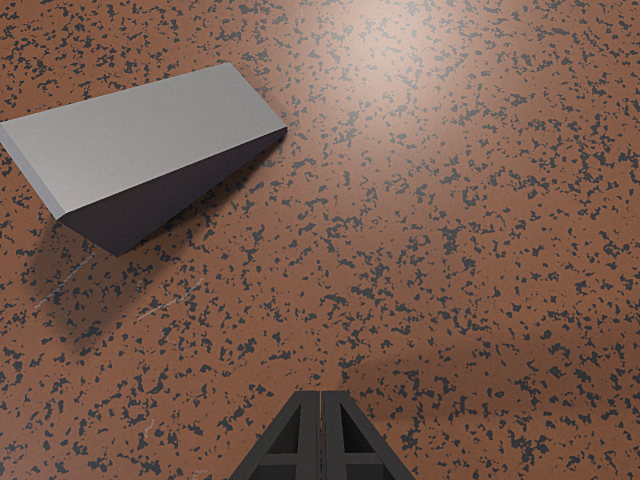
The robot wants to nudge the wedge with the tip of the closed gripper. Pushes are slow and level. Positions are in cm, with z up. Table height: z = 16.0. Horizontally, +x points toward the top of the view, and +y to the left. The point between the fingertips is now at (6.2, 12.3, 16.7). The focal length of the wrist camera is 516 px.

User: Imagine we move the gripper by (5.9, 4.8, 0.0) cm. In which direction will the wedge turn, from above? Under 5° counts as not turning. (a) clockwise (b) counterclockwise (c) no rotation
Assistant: a

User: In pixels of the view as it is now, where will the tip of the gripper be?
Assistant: (110, 145)

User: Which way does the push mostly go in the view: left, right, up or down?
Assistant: up

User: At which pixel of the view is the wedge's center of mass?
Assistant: (140, 157)

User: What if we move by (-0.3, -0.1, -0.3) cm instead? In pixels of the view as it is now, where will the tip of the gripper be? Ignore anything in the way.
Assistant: (325, 431)

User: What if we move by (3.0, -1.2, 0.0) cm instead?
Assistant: (374, 265)
